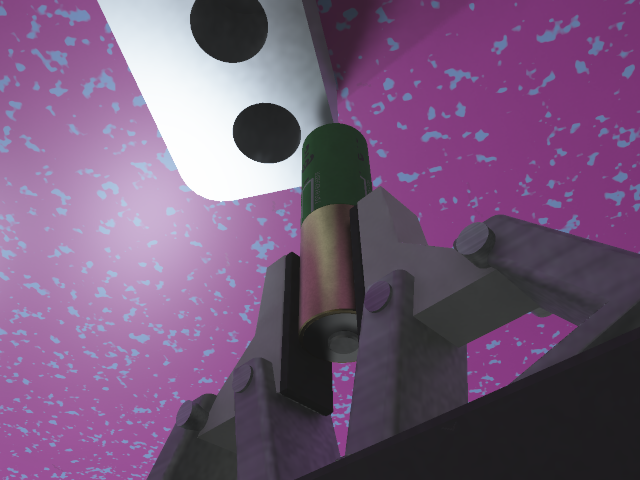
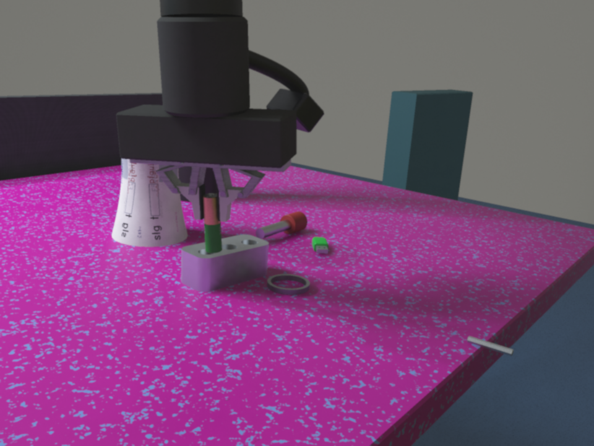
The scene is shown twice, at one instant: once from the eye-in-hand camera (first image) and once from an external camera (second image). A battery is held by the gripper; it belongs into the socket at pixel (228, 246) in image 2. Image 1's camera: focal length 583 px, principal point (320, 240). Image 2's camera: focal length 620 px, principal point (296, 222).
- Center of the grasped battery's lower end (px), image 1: (334, 149)
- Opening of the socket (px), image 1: (229, 25)
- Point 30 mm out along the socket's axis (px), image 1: (206, 92)
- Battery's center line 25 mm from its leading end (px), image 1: (338, 229)
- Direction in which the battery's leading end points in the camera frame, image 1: [-0.01, -0.70, 0.71]
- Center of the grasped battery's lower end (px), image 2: (213, 250)
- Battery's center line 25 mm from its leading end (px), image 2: (212, 223)
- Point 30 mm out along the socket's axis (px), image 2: (230, 215)
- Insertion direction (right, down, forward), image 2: [-0.07, 0.96, 0.27]
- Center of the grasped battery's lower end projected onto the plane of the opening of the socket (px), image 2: (213, 257)
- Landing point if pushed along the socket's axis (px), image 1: (334, 135)
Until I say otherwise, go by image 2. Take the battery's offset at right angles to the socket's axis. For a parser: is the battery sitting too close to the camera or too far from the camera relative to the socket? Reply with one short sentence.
It is too close to the camera.
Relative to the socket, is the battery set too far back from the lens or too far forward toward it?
Too far forward toward the lens, 29.9 mm.
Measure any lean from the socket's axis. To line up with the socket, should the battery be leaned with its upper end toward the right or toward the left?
Its upper end should be leaned toward the right.
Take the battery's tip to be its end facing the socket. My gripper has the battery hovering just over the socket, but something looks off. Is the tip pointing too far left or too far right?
Too far right.
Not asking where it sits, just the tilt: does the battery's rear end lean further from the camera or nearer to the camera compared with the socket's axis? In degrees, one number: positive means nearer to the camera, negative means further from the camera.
3
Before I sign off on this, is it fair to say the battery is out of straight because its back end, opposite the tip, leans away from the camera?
No
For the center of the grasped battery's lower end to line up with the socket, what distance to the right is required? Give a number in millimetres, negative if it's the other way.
13.3
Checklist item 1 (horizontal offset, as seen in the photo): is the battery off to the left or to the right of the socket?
Left
